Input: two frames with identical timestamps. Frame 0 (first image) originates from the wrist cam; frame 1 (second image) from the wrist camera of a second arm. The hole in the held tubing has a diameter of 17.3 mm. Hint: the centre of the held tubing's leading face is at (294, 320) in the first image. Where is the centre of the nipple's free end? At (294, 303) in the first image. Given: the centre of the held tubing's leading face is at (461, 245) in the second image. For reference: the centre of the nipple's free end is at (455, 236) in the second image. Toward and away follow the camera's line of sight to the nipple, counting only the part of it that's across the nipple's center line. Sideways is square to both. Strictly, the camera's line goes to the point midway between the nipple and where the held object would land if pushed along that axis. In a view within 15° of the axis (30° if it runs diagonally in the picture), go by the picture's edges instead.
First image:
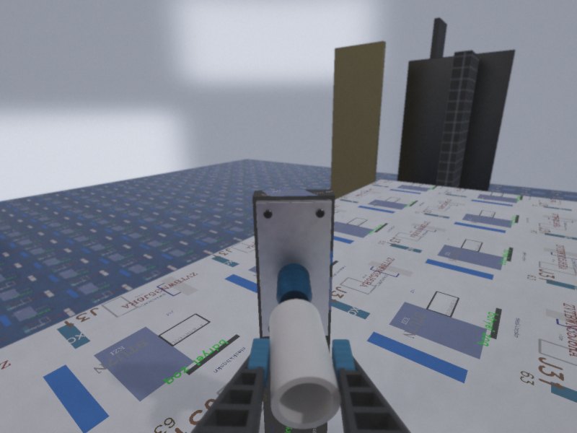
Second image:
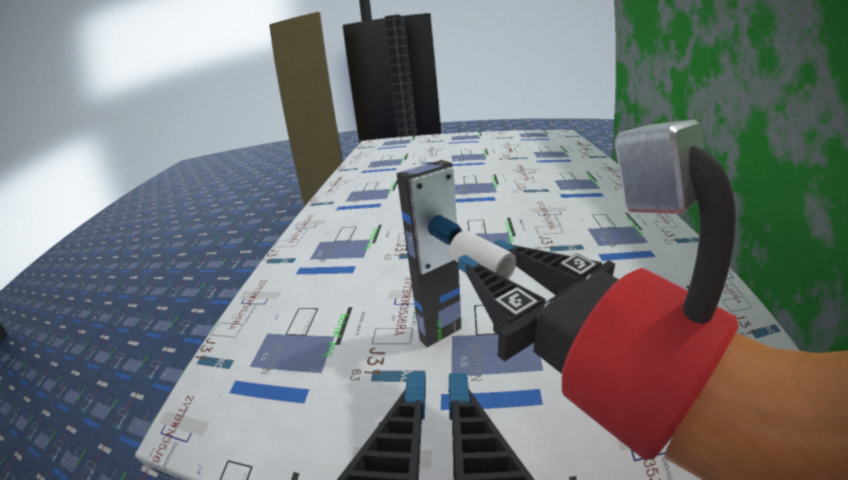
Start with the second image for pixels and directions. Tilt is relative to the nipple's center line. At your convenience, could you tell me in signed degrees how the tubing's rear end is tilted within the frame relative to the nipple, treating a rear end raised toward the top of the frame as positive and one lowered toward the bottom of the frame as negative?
+2°
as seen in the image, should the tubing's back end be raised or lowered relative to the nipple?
it should be lowered.
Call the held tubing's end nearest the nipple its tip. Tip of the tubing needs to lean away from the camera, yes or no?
Yes
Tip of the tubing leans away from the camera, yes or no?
No
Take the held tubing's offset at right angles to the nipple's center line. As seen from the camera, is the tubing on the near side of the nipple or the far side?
far
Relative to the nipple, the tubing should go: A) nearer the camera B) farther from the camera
A
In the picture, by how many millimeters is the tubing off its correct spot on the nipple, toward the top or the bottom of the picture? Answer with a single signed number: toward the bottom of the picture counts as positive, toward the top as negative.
+3.5 mm
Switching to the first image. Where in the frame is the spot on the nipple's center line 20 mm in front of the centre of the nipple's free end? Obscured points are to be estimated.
(295, 333)
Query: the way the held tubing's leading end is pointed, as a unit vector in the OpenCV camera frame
[-0.07, -0.34, 0.94]
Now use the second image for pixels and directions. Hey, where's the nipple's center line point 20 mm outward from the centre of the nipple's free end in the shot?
(474, 247)
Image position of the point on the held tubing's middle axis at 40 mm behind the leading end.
(504, 269)
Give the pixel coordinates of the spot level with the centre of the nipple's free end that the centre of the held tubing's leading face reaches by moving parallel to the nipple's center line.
(456, 242)
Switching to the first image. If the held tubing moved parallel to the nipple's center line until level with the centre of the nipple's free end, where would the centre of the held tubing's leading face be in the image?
(294, 312)
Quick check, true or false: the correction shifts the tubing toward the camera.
True
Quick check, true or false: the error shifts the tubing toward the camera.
False
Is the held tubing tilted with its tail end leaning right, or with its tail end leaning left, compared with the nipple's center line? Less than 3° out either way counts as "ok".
Right
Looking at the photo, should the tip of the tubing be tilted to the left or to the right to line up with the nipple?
To the right.
